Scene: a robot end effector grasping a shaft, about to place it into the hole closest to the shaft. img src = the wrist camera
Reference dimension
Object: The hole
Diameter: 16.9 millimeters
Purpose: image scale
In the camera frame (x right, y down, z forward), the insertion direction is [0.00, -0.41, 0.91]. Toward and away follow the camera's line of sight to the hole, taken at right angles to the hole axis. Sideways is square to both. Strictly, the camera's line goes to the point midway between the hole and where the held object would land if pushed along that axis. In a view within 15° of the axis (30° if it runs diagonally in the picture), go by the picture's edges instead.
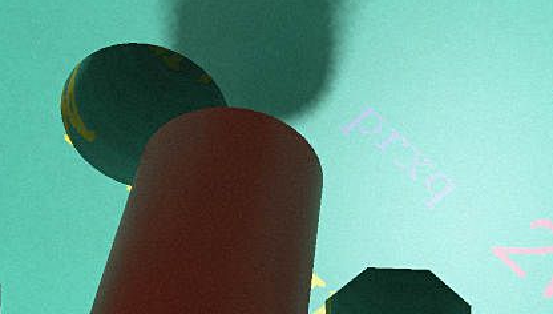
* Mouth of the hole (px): [146, 118]
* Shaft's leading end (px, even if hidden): [235, 162]
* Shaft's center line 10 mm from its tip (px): [218, 241]
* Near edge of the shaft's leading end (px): [262, 116]
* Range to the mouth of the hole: 11.5 cm

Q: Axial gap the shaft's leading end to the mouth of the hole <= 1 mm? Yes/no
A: No
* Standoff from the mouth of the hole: 9 mm
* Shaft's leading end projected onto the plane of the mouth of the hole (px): [257, 114]
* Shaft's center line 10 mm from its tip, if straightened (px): [207, 226]

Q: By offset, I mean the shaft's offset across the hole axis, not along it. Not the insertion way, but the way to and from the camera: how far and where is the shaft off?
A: 6 mm too close to the camera

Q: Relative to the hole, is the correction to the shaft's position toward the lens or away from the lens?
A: Away from the lens

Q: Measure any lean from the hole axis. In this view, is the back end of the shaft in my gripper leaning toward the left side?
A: No

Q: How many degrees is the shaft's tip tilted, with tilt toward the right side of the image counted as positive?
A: -8°

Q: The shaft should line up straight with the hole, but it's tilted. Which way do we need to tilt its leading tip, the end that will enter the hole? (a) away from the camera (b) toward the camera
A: a
